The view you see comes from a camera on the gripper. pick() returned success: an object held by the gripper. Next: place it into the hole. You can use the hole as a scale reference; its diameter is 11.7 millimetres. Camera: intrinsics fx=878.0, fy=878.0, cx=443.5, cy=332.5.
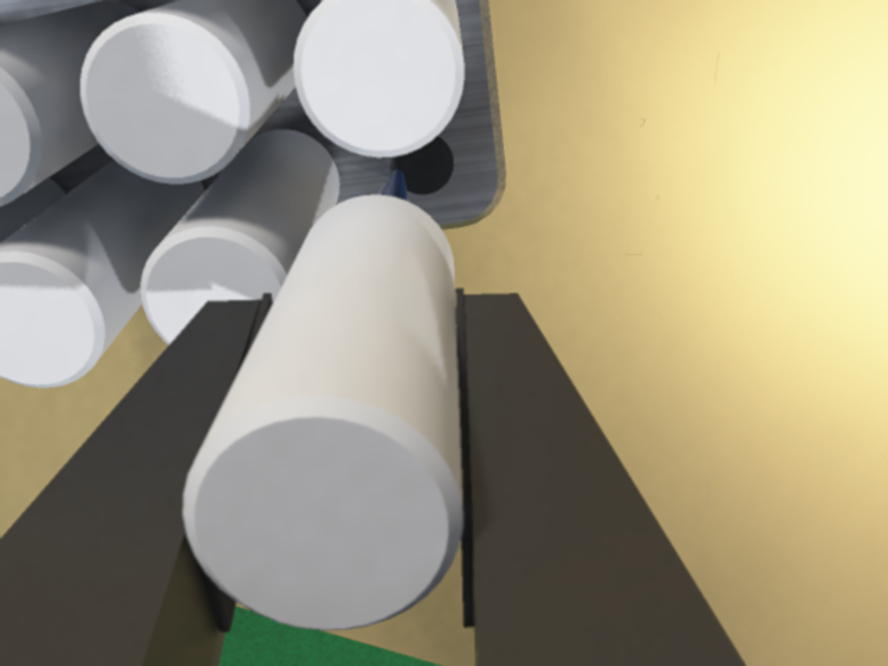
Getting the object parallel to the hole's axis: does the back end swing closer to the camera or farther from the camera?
farther

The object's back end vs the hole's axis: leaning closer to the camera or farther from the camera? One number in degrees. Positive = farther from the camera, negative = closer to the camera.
-3

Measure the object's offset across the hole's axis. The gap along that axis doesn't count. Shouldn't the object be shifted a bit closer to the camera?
Yes

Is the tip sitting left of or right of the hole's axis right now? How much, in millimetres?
4.0 mm left

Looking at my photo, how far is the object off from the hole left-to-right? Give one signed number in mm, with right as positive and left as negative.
-4.0 mm
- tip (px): [397, 175]
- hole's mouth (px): [421, 163]
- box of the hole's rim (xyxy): [389, 131, 454, 194]
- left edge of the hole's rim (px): [389, 158]
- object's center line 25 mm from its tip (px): [389, 212]
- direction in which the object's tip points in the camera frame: [0.00, -0.39, 0.92]

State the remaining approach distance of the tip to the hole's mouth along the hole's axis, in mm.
Unclear from nearly end-on: probably 0 to 14 mm. A look from the side would settle it.
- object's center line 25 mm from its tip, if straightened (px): [389, 219]
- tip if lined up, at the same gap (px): [421, 165]
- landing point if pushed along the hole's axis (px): [398, 174]
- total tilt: 3 deg
